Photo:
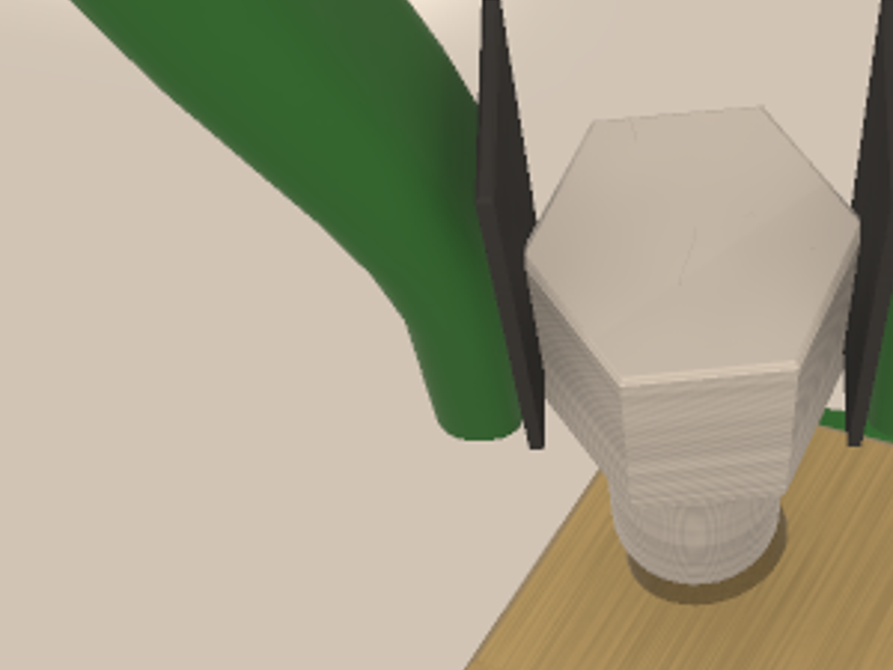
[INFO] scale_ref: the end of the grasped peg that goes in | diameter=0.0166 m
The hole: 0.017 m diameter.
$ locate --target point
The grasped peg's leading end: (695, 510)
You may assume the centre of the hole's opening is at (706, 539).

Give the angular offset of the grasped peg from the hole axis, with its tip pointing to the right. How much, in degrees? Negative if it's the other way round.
-6
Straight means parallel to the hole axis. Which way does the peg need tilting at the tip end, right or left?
Right
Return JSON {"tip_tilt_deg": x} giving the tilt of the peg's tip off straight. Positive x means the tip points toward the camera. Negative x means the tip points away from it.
{"tip_tilt_deg": -19}
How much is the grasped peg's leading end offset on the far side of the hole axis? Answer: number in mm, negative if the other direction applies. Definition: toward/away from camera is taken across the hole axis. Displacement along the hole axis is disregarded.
-1
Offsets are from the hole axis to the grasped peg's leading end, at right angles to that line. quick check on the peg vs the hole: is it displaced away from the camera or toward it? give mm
toward the camera, 1 mm
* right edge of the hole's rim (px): (785, 515)
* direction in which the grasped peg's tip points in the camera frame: [-0.01, 0.30, 0.95]
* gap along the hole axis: 6 mm
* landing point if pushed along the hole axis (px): (706, 546)
